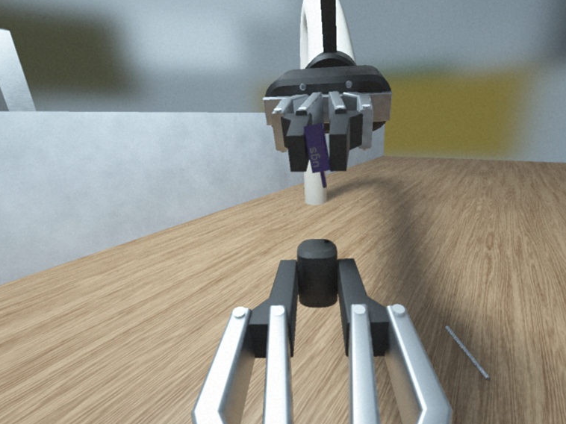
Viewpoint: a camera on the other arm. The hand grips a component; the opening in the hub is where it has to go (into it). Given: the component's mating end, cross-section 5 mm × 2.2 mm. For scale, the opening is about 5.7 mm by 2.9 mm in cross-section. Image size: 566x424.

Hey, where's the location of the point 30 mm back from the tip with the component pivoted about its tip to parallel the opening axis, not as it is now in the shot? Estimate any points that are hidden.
(324, 127)

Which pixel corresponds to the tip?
(325, 187)

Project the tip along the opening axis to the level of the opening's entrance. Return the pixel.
(325, 240)

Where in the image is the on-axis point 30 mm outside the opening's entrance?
(325, 186)

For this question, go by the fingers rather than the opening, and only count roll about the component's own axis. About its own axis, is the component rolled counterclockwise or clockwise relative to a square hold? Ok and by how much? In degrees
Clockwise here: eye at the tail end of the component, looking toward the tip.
Hard to tell from this view: somewhere between 36° clockwise and 13° counterclockwise. I'd look again from closer, or from another side.

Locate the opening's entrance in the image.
(326, 241)

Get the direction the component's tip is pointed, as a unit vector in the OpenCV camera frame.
[0.19, 0.96, 0.22]

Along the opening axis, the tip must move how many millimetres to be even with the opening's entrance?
29.6 mm

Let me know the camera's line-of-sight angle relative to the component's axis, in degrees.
82°

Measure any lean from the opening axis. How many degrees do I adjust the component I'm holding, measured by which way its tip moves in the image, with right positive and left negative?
-10°

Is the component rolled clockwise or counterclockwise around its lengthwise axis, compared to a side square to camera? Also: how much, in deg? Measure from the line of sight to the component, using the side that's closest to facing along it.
Unclear from this view: somewhere between 32° clockwise and 18° counterclockwise. A closer look or another angle would help.

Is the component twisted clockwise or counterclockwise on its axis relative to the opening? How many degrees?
Hard to tell from this view: probably between 44° clockwise and 6° counterclockwise. A closer look or another angle would help.
